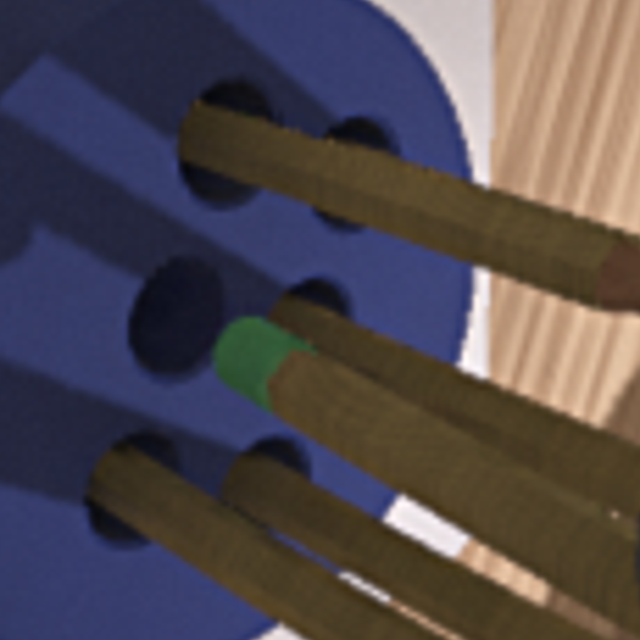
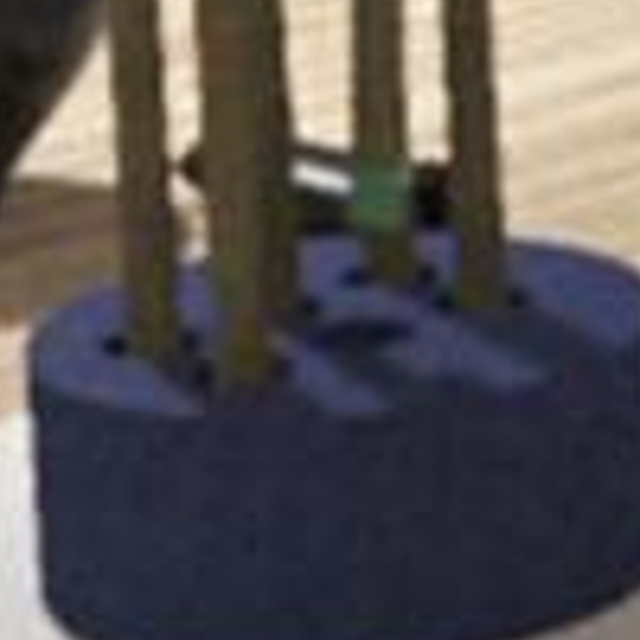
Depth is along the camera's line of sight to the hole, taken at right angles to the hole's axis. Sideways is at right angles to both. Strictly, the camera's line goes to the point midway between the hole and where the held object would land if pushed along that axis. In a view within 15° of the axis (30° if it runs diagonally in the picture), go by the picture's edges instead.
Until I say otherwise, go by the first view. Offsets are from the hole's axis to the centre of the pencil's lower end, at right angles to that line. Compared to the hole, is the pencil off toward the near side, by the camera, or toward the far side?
Toward the near side, 7 mm.
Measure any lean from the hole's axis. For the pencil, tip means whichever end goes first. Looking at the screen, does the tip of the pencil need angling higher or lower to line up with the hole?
Lower
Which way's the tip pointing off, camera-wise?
Away from the camera.
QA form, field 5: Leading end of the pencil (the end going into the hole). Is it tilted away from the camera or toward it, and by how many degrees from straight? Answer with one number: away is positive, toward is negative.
2°
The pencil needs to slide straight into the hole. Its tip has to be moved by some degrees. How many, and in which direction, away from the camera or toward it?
2 degrees, toward the camera.
